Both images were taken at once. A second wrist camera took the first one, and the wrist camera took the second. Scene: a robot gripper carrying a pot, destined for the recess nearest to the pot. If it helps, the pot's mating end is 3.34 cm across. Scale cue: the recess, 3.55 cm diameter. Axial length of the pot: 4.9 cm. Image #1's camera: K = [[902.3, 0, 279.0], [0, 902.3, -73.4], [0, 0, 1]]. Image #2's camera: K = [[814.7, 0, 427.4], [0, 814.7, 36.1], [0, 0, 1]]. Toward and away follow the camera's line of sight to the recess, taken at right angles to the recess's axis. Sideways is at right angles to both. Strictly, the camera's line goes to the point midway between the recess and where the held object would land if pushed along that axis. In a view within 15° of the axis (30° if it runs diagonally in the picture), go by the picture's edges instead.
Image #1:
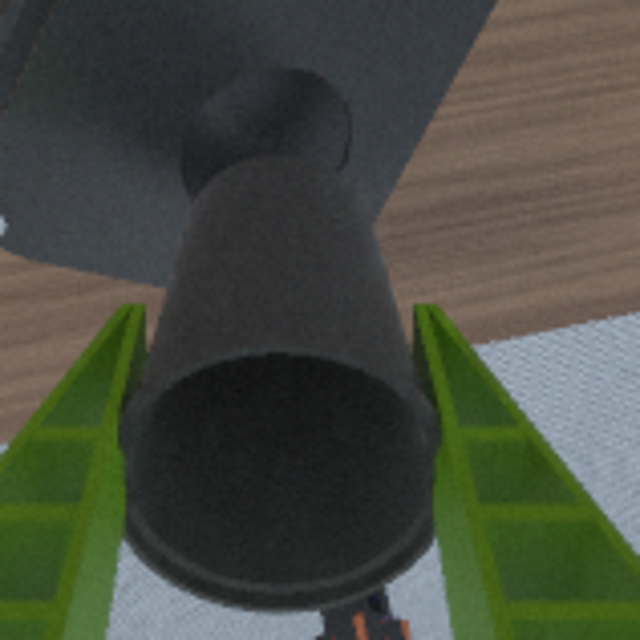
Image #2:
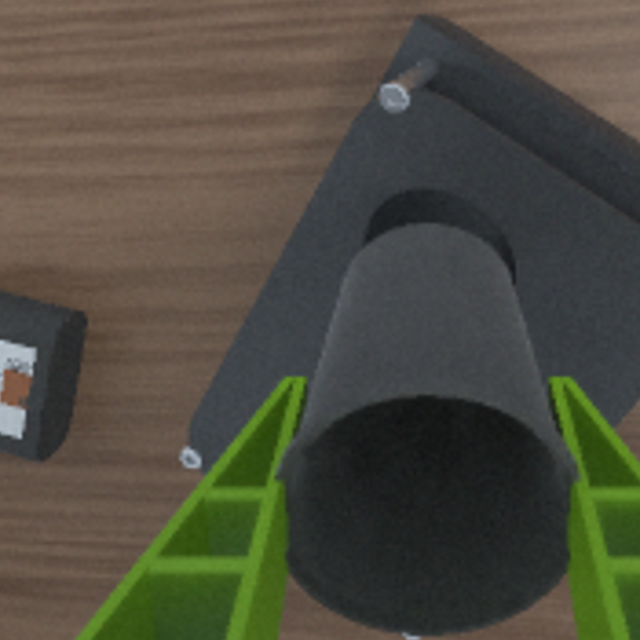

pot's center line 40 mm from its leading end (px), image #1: (279, 426)
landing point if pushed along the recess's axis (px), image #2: (458, 247)
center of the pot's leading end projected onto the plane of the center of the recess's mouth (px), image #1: (245, 174)
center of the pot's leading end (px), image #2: (427, 299)

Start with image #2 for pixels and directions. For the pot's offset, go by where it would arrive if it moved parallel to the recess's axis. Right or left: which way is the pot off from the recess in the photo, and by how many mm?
Right, 2.3 mm
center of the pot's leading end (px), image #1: (279, 238)

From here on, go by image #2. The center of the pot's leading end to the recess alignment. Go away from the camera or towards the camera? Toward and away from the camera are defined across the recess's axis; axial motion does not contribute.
away

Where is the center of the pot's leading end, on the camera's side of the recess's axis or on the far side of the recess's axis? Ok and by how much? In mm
camera's side, 6.4 mm
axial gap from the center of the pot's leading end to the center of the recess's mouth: 20.2 mm
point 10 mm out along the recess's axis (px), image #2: (421, 287)
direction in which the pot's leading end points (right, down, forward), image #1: [0.00, -0.30, 0.95]
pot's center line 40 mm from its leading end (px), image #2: (427, 465)
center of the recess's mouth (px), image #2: (437, 262)
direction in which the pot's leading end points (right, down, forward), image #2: [0.00, -0.30, 0.95]
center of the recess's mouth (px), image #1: (269, 149)

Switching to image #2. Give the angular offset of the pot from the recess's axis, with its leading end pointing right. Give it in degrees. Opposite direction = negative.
-18

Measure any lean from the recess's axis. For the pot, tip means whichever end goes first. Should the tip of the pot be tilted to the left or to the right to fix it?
The tip should be tilted to the right.

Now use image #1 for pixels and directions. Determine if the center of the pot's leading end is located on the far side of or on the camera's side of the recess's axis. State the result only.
far side

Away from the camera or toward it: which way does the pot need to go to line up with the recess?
toward
